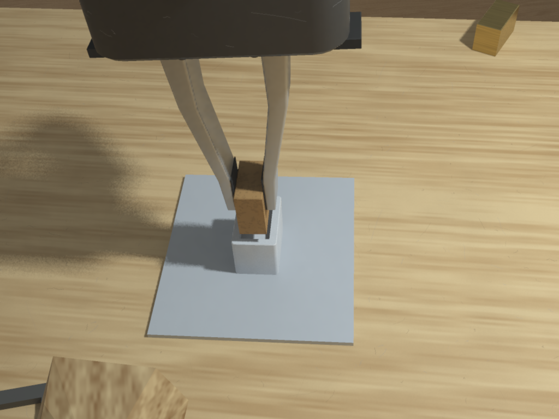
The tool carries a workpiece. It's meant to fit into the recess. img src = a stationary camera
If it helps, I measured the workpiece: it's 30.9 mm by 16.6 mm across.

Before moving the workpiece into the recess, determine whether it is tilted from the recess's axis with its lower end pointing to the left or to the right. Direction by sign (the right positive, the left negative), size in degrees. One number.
1
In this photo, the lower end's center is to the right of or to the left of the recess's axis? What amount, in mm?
1 mm left
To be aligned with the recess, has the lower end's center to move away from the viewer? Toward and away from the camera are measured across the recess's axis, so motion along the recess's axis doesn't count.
yes
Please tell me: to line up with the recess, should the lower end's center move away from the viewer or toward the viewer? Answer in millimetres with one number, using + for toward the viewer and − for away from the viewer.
-4
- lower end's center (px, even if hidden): (255,215)
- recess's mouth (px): (256,219)
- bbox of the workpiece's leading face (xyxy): [240, 197, 269, 234]
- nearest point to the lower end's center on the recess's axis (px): (255,210)
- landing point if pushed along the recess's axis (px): (256,224)
